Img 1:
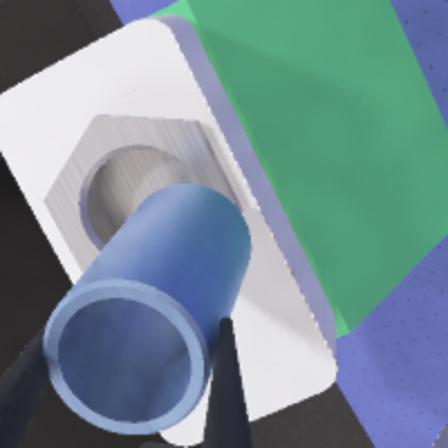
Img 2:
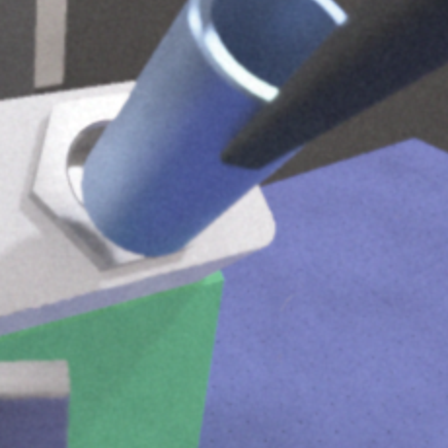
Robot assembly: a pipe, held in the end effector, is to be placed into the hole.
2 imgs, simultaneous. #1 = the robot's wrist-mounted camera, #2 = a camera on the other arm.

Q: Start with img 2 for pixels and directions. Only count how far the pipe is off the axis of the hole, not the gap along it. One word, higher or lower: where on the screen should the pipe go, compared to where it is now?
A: higher

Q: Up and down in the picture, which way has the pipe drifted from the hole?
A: Down

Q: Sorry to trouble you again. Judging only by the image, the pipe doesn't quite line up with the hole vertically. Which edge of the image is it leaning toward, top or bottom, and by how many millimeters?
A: Bottom, 18.4 mm

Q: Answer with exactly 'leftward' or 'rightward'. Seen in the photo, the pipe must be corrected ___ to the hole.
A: rightward

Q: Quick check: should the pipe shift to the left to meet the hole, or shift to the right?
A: It should shift to the right.

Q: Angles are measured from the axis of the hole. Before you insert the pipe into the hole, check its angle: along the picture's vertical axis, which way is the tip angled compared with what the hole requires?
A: Down

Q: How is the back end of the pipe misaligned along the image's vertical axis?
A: Tilted up

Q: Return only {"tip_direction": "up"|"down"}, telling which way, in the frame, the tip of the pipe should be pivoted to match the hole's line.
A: {"tip_direction": "up"}

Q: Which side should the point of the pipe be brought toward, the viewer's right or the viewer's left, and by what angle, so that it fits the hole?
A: The viewer's left, 2.0°

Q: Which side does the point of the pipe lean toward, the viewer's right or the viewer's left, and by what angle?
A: The viewer's right, 2.0°

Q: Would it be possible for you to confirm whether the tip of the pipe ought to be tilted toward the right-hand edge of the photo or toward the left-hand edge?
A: It ought to be tilted toward the left-hand edge.
